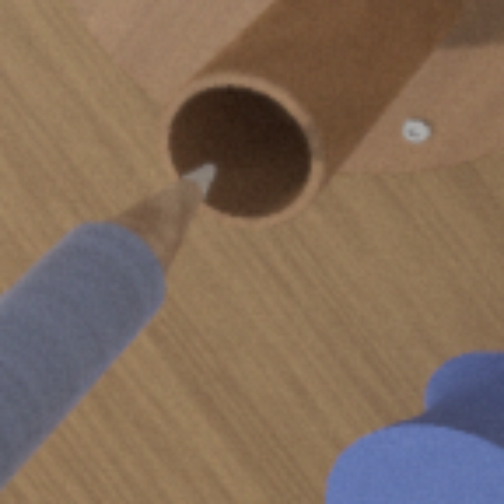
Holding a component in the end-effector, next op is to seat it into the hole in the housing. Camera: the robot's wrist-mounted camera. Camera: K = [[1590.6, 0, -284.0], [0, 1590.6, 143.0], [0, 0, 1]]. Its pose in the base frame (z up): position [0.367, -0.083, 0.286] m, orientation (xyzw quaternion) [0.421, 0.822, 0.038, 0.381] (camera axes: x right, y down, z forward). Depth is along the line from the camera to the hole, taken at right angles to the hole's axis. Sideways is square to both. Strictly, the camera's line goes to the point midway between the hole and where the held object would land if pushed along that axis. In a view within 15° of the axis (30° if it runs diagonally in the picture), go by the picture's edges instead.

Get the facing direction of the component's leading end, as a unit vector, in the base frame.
[0.00, 0.00, -1.00]
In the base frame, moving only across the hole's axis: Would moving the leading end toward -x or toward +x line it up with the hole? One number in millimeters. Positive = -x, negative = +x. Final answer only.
0.5
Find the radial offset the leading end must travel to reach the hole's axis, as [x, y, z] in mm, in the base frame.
[-0.5, 1.1, 0.0]
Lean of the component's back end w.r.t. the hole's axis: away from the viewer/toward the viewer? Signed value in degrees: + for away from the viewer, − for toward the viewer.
0
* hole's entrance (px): (237, 152)
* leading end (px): (210, 168)
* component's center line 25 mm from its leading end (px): (130, 252)
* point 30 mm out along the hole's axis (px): (144, 252)
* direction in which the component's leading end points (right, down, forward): [0.59, -0.38, 0.71]
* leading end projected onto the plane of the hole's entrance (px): (228, 149)
